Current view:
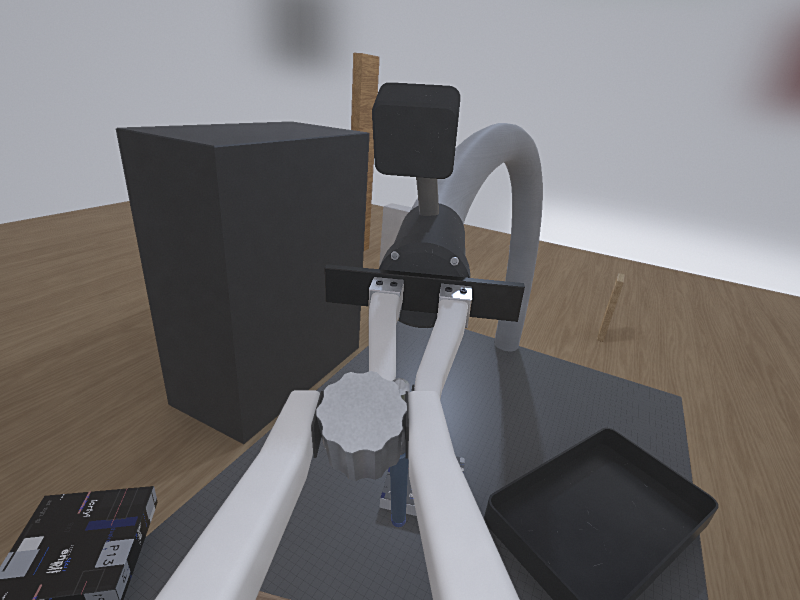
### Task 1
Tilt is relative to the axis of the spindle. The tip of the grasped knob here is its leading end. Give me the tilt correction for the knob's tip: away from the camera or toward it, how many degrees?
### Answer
Toward the camera, 3°
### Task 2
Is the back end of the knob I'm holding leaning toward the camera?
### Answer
Yes.
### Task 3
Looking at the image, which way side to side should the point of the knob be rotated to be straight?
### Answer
Right
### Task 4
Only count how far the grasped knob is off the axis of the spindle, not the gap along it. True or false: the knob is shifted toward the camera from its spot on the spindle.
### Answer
True
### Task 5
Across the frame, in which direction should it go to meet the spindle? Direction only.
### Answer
right
